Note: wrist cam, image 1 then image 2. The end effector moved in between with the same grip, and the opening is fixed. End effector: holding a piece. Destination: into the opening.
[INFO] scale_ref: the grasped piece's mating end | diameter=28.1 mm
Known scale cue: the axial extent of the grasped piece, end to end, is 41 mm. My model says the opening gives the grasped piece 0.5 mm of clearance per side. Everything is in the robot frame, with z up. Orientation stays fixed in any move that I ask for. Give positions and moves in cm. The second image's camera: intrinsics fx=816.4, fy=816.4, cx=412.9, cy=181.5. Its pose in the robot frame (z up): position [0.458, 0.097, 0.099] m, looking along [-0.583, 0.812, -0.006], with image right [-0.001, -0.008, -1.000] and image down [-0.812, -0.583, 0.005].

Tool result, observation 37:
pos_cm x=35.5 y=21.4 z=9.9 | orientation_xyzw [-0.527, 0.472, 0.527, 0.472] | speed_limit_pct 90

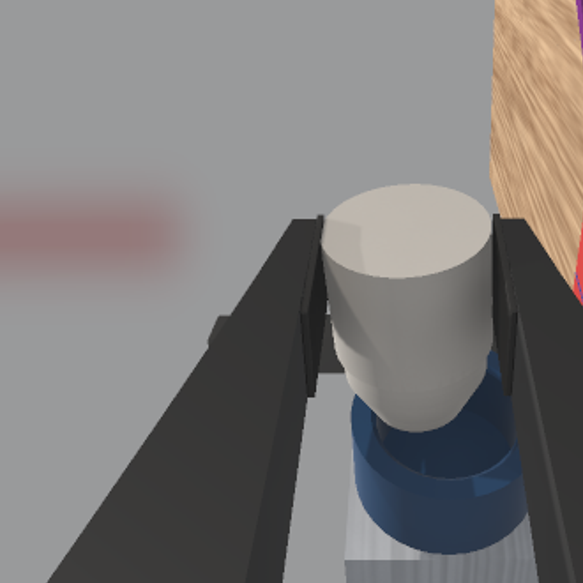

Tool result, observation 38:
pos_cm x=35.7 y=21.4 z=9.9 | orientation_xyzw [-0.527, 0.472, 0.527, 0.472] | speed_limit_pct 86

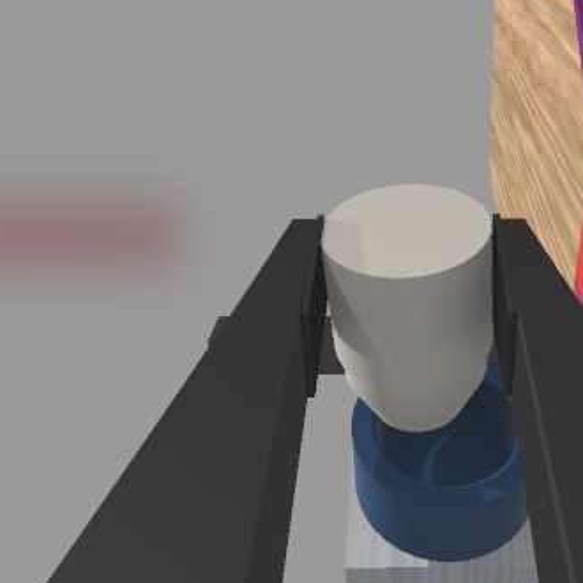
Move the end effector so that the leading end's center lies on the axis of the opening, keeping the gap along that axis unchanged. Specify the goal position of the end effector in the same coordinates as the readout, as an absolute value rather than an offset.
x=35.7 y=21.1 z=9.3
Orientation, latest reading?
[-0.527, 0.472, 0.527, 0.472]
